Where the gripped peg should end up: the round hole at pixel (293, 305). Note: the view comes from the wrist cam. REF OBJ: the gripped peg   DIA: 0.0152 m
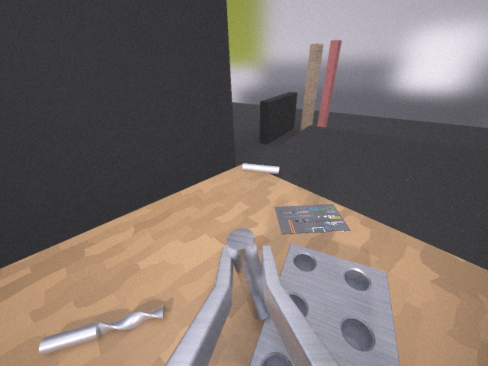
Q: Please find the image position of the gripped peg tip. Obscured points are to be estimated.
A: (260, 308)
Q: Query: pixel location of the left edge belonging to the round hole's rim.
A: (281, 302)
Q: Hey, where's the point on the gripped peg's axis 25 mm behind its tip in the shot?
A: (254, 287)
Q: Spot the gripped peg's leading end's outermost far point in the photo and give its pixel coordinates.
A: (262, 297)
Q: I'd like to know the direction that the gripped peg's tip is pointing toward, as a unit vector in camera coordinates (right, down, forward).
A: [0.19, 0.84, 0.51]
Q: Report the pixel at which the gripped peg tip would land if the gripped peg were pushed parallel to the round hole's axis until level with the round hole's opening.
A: (260, 310)
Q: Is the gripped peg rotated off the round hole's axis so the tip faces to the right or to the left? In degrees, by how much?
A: 9 degrees right
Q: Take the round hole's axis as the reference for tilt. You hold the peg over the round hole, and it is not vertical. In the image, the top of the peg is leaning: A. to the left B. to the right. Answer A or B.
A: A
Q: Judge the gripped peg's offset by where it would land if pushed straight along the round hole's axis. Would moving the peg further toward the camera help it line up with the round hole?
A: No
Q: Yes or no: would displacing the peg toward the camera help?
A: No
